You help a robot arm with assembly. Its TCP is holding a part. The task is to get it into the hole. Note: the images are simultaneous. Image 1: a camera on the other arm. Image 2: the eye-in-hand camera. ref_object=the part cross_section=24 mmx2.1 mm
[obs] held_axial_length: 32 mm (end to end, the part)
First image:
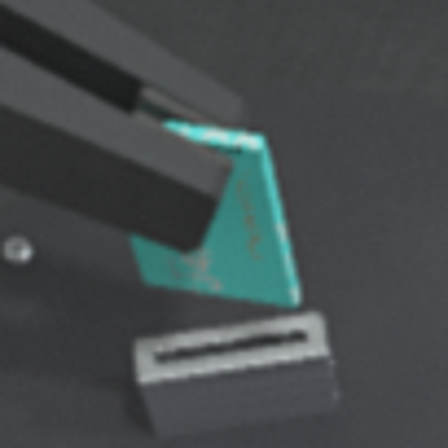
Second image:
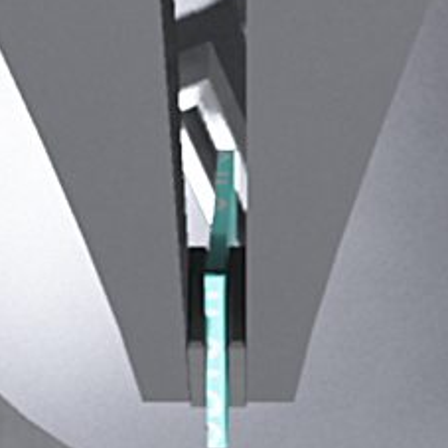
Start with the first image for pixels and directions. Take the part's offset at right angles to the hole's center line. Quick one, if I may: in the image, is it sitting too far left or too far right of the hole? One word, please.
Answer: right

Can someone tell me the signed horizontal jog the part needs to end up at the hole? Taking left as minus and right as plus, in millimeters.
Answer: -1.1 mm

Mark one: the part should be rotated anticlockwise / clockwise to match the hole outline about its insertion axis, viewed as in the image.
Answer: anticlockwise

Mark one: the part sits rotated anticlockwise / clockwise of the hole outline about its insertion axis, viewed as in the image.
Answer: clockwise

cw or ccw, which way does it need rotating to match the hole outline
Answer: ccw

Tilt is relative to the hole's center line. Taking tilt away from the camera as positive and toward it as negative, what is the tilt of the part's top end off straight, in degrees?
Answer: -2°

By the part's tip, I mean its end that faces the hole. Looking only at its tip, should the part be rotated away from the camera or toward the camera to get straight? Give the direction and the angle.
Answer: Toward the camera, 2°

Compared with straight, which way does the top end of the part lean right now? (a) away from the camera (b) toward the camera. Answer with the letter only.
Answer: b
